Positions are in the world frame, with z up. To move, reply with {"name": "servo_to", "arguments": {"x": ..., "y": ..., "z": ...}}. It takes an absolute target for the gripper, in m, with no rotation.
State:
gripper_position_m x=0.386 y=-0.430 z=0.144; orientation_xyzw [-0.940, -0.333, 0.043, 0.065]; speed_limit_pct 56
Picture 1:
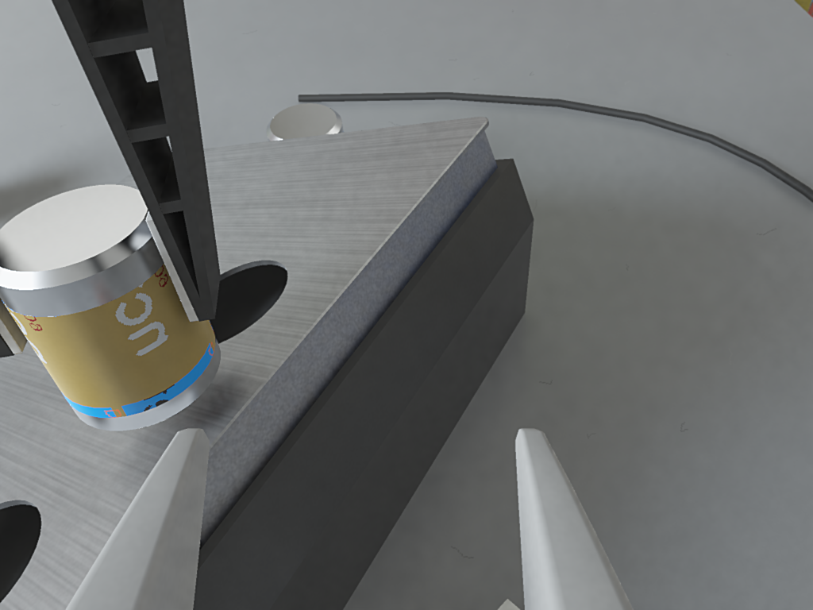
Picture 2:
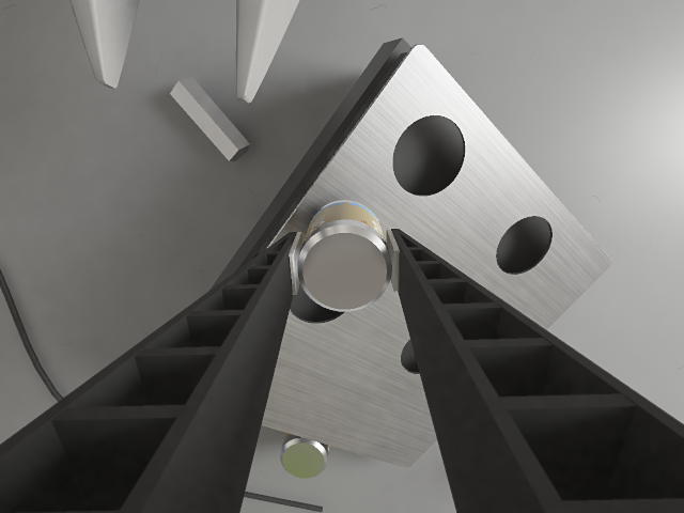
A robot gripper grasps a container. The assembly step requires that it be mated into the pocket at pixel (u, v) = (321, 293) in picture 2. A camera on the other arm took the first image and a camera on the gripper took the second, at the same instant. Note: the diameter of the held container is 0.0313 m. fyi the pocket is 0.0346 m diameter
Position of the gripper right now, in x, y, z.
x=0.386 y=-0.430 z=0.144
